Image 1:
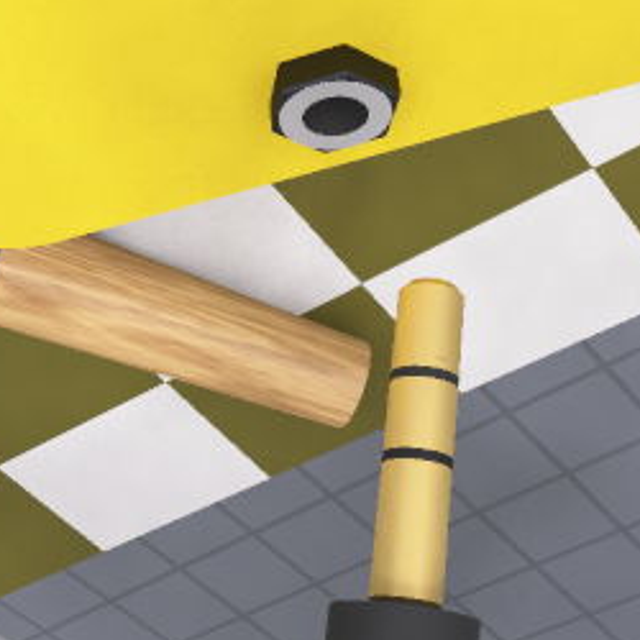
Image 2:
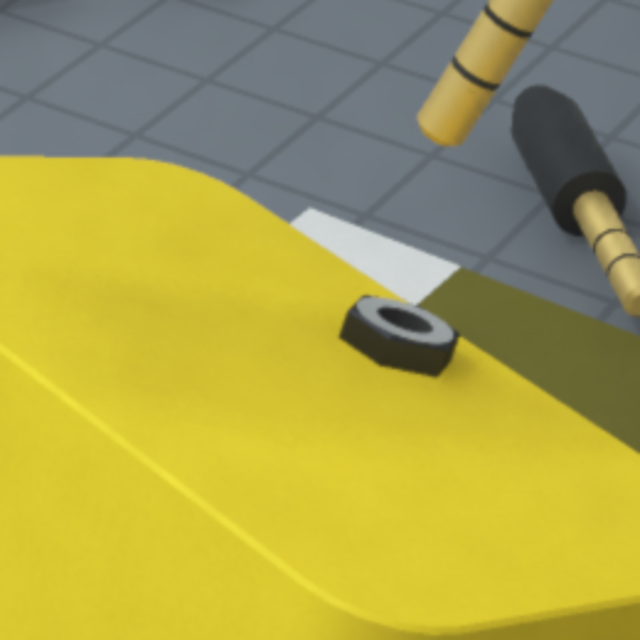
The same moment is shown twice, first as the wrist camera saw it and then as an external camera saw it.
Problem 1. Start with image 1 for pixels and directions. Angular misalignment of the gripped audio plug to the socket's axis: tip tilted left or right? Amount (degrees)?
12° right
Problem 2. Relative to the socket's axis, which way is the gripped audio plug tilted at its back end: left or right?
left
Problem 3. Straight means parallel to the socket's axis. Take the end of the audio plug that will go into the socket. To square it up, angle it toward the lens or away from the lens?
Away from the lens
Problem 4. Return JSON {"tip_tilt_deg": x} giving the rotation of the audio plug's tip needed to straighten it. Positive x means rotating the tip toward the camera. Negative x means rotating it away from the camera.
{"tip_tilt_deg": -6}
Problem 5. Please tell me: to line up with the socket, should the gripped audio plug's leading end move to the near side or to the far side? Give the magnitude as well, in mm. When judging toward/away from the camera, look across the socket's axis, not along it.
1.1 mm to the near side
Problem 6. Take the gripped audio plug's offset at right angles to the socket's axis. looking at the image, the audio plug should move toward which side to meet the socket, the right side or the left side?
the left side
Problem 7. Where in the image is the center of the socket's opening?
(335, 116)
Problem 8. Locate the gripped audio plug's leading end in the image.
(432, 286)
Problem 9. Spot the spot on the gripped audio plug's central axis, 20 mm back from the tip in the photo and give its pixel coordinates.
(414, 495)
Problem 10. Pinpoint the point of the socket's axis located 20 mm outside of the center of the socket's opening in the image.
(353, 283)
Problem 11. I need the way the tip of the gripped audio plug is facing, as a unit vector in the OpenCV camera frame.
[0.12, -0.89, 0.44]
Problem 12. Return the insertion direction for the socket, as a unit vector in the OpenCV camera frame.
[-0.08, -0.83, 0.56]
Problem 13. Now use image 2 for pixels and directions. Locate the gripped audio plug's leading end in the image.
(436, 135)
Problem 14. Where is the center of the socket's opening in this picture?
(405, 320)
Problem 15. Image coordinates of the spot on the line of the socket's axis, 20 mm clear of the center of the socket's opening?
(459, 165)
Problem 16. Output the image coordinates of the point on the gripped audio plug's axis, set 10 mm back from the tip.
(479, 67)
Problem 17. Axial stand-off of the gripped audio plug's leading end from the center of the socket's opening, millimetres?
20.7 mm
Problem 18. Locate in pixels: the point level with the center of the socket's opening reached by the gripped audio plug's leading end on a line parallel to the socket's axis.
(381, 293)
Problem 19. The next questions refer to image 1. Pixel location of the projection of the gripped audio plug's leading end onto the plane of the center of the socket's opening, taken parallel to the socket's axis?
(407, 113)
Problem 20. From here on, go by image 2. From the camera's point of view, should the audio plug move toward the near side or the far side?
Toward the near side.
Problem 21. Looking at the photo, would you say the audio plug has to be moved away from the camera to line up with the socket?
No
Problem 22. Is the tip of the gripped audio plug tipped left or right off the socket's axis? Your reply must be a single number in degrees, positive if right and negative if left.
-12
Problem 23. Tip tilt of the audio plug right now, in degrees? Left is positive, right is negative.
+12°
